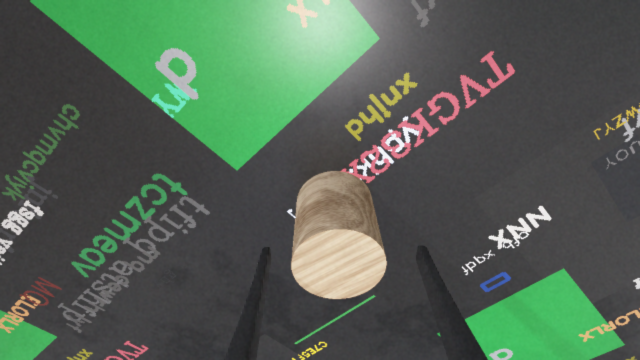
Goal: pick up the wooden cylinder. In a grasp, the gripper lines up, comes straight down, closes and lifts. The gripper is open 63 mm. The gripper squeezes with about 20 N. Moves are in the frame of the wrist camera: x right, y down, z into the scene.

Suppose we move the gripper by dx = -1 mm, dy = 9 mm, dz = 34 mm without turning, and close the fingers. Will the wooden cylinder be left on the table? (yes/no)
yes

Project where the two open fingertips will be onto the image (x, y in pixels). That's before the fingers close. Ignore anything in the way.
(277, 257) and (397, 255)
